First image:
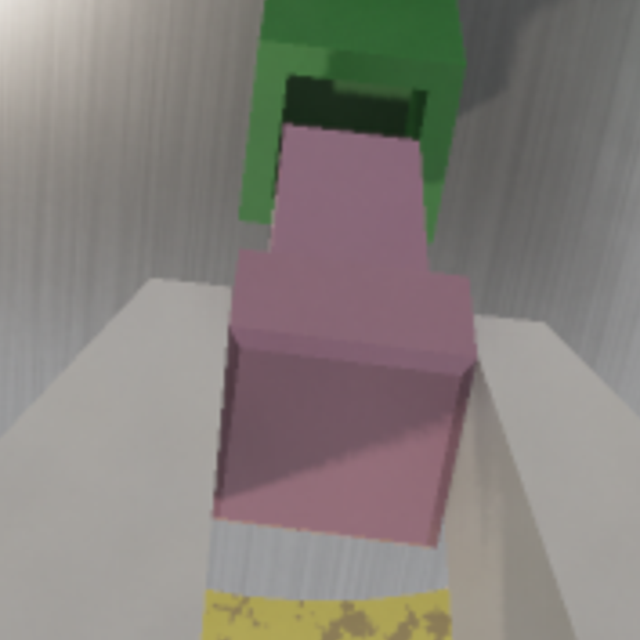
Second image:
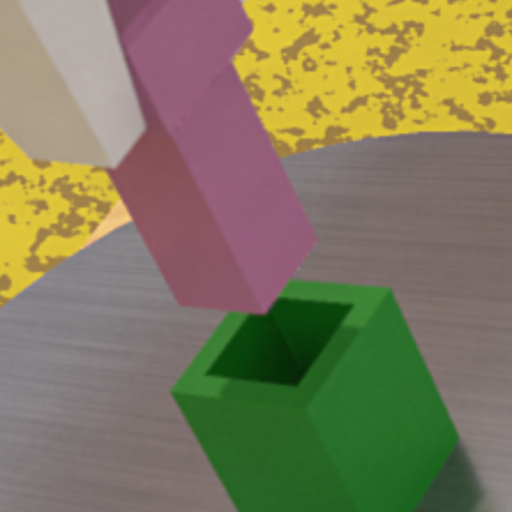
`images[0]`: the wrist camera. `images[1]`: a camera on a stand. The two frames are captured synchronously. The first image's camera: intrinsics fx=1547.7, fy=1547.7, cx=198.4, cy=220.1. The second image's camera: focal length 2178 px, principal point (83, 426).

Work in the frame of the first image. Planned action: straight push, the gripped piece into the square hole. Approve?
Yes. It's lined up and straight, so guide it straight in.
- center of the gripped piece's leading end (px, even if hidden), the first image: (343, 188)
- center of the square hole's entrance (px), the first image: (348, 145)
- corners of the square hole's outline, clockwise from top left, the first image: (287, 73), (428, 90), (406, 214), (271, 197)
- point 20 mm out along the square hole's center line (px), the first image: (346, 246)
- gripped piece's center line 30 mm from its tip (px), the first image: (338, 370)
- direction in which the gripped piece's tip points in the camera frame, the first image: [0.09, -0.48, 0.87]
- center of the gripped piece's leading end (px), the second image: (251, 278)
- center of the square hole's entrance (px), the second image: (279, 339)
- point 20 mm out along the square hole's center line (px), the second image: (211, 208)
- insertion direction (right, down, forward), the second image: [0.42, 0.70, 0.57]
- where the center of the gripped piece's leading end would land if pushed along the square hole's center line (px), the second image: (281, 337)
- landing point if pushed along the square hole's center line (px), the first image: (344, 144)
